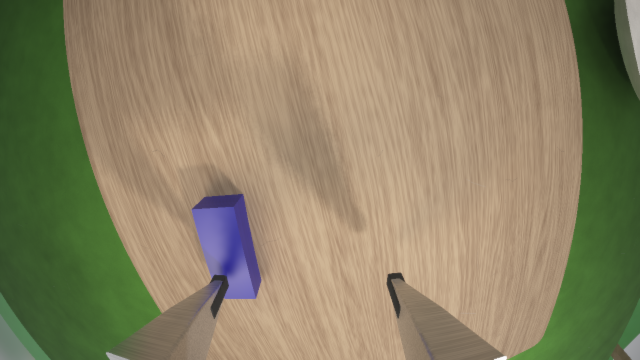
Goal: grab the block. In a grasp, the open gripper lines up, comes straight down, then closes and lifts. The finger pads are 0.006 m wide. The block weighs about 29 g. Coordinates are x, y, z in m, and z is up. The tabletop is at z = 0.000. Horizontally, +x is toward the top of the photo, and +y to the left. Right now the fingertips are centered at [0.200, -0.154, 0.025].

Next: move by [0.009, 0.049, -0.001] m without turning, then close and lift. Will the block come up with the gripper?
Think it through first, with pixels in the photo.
Open fingertips: [154, 259] and [299, 266]
Their height above the table: 0.024 m
Way in: clear.
Between the pads: nothing. They close 0.004 m short of it.
Answer: No
